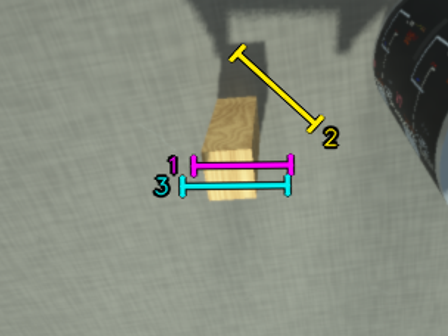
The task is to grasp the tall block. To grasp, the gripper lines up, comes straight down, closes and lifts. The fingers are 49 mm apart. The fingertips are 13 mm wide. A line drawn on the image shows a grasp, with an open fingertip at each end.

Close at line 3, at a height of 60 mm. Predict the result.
It's held firmly, and lifts cleanly.
